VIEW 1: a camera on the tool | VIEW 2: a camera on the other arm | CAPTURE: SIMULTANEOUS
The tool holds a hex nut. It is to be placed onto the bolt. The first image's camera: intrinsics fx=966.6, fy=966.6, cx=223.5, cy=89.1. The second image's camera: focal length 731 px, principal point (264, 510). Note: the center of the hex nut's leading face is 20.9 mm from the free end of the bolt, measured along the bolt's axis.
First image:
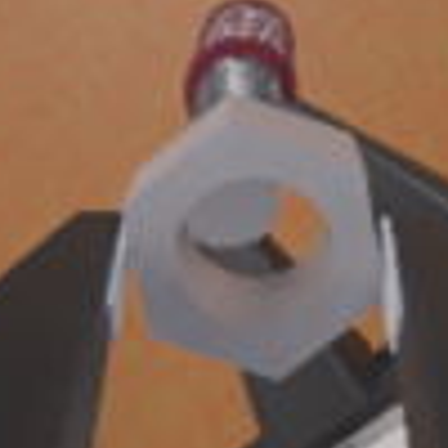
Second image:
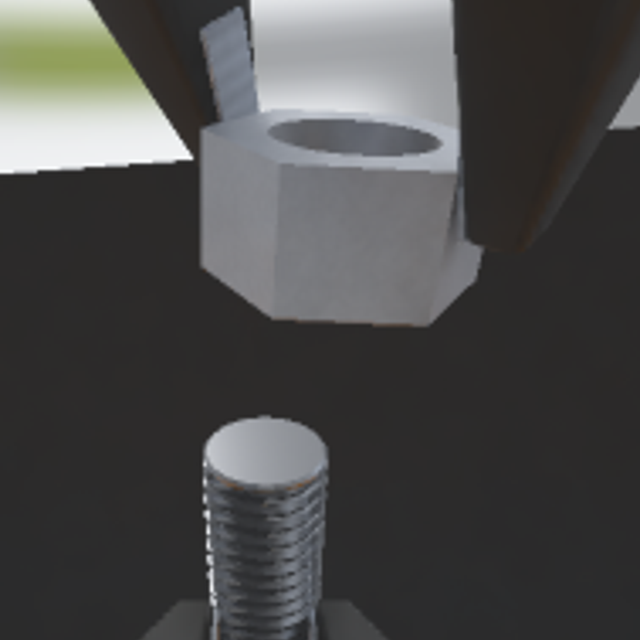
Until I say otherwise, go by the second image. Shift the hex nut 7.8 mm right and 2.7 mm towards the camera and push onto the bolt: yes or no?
No. That move goes the wrong way. Swing the hex nut's tail end 3 degrees left, pivoting on its leading end. Move the hex nut 7.8 mm left and 2.7 mm towards the camera. Then push it straight on.
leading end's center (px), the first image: (254, 211)
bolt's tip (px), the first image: (225, 200)
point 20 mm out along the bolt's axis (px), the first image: (217, 260)
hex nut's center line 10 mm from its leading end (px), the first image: (254, 241)
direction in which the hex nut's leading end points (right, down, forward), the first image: [0.03, -0.21, 0.98]
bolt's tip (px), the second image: (265, 449)
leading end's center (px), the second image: (339, 275)
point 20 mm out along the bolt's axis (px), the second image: (265, 291)
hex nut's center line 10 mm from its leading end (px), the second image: (350, 175)
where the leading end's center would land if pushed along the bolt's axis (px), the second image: (328, 438)
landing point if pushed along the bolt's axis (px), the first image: (257, 154)
